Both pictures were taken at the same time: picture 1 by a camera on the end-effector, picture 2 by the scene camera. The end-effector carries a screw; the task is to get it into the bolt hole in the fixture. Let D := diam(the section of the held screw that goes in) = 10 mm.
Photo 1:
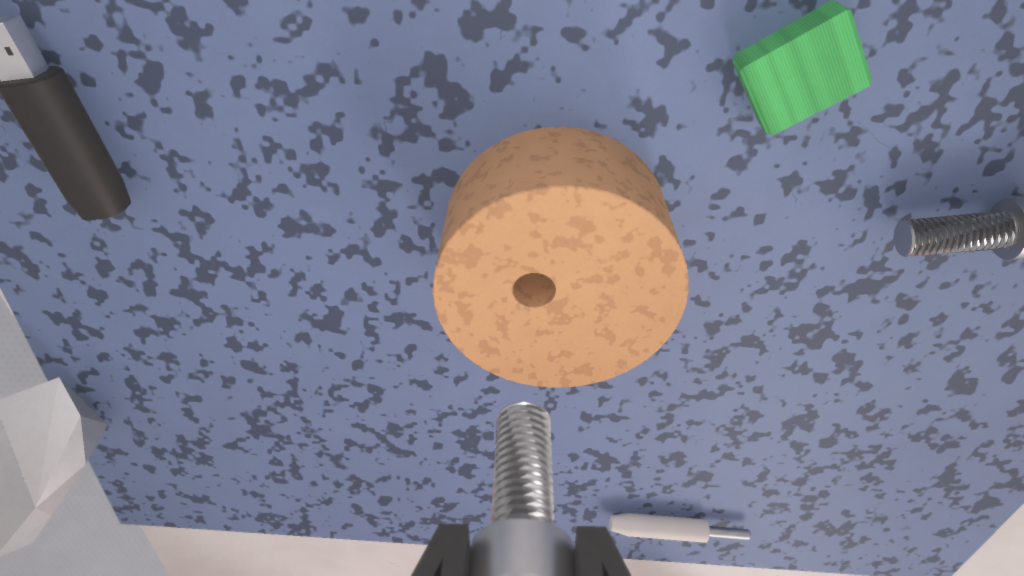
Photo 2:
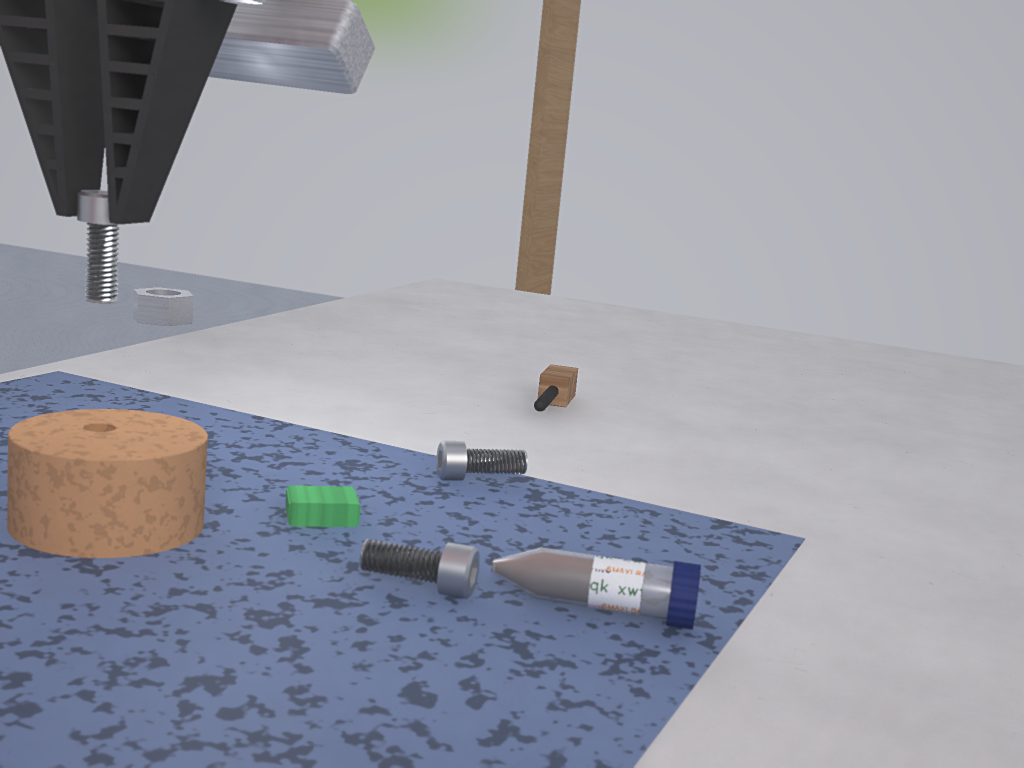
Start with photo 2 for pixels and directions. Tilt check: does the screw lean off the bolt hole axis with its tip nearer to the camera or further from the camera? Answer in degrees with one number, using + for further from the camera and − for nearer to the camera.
0
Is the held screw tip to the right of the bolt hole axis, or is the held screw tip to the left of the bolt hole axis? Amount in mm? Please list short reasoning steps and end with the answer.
Tip at [101, 300], bolt hole at [99, 427]
Gap along the axis ≈ 40.7 mm
Pushed straight in, it lands at [98, 425]
Its miss has a component of 1.6 px to the left
Scale that way ≈ 3.27 px/mm
Offset = 1.6 / 3.27 = 0.5 mm
Final answer: 0.5 mm left
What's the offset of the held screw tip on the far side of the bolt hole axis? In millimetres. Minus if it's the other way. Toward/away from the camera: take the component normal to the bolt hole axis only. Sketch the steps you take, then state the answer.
Photo 2: tip at [101, 300], bolt hole at [99, 427]
Photo 1: tip at [523, 418], bolt hole at [534, 290]
Let g be the gap along the axis, d the offset away from photo 2's camera, and s the offset to the right in photo 2
s ≈ -0.5 mm
In photo 2 it looks 40.0 mm out along the axis: 0.96 g + 0.27 d = 40.0
In photo 1 it looks 23.2 mm out along the axis: 0.61 g - 0.64 d - 0.46 s = 23.2
Solving: g = 40.8 mm, d = 3.0 mm
Final answer: 3.0
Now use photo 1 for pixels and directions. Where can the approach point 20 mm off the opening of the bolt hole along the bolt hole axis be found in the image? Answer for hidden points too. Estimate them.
[534, 348]
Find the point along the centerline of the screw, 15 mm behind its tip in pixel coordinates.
[522, 489]
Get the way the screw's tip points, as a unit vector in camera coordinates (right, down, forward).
[0.02, -0.61, 0.79]
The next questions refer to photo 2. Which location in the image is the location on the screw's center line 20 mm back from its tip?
[102, 237]
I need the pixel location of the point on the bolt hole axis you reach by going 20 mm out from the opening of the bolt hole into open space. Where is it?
[101, 366]
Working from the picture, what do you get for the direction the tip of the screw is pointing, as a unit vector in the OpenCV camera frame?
[-0.10, 0.97, 0.21]
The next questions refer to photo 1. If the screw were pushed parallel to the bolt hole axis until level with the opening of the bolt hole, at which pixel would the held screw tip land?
[525, 283]
